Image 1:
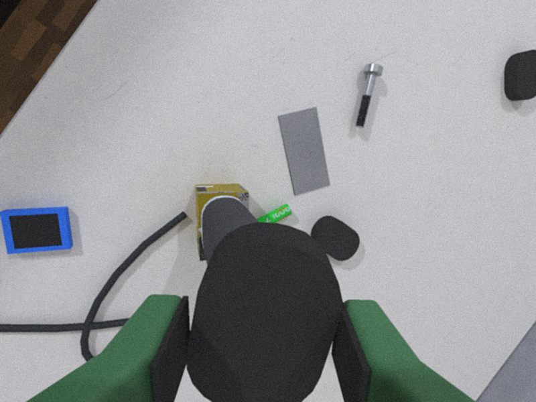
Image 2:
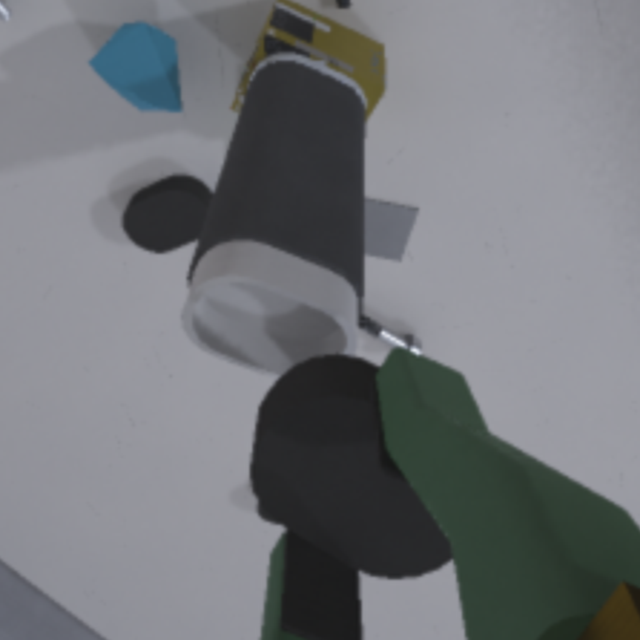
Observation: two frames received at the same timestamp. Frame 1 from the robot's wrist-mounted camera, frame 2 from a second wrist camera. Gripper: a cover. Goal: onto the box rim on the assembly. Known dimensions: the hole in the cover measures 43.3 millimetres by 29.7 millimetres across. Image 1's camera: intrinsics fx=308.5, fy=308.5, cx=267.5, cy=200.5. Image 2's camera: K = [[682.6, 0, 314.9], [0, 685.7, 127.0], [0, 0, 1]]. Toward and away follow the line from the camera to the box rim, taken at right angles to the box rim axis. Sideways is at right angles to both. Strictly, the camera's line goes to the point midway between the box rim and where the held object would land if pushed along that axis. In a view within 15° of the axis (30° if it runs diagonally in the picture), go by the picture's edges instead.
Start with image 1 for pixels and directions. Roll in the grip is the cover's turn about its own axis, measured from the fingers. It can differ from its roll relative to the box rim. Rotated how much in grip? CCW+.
-11°
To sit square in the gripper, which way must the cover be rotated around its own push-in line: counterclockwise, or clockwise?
It must be rotated counterclockwise, by 11 degrees.
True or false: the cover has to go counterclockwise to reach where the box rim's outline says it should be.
True.
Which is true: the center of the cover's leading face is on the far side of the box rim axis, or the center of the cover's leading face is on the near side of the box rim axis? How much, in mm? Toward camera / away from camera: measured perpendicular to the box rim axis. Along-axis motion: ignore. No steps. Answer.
22.5 mm to the near side
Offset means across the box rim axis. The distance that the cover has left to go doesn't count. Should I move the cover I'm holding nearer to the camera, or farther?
I should move it farther.
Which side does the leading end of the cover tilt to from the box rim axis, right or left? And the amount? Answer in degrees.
16 degrees right
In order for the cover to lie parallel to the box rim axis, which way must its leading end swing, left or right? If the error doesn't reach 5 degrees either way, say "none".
Left
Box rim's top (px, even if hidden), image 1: [265, 315]
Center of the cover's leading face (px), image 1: [262, 302]
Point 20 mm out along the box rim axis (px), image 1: [283, 352]
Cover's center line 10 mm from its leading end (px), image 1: [262, 327]
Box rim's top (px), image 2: [269, 332]
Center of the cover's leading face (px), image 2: [363, 441]
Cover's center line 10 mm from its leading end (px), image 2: [366, 479]
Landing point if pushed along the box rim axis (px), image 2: [364, 342]
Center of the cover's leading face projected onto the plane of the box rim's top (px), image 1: [244, 263]
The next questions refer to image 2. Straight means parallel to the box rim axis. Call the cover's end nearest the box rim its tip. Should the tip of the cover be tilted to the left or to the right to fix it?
The tip should be tilted to the right.
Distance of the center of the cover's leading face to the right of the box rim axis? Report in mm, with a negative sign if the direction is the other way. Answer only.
22.5
